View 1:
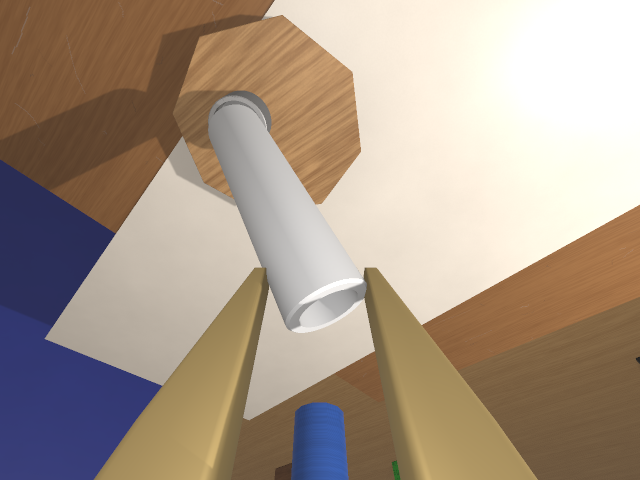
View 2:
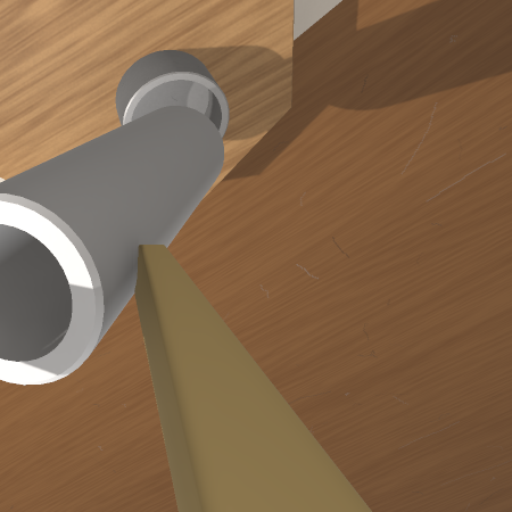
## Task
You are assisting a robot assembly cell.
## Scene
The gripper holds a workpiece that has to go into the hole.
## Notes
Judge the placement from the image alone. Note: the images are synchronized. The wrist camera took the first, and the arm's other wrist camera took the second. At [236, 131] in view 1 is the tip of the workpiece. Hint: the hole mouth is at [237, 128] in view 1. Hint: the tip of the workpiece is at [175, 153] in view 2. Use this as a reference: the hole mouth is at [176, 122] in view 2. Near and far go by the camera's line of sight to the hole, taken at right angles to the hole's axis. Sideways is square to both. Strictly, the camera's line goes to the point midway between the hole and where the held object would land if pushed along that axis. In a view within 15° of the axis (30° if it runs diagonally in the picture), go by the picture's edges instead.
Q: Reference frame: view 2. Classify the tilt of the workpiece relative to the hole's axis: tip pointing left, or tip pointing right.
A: right
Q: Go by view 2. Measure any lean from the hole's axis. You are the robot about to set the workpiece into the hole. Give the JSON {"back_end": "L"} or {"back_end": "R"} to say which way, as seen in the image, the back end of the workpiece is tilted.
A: {"back_end": "L"}
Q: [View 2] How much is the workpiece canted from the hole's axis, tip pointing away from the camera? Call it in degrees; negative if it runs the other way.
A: 26
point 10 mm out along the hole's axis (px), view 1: [233, 133]
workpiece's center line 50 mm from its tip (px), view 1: [271, 199]
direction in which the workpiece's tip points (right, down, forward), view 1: [-0.42, -0.72, 0.56]
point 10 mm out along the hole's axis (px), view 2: [183, 138]
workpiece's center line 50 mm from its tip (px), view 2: [118, 199]
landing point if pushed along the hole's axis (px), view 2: [164, 128]
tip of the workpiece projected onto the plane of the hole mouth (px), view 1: [242, 124]
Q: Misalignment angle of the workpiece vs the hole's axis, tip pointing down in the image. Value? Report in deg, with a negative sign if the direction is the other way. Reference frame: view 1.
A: -15
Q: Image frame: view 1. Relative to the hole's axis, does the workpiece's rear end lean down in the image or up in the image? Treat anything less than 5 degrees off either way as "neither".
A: down
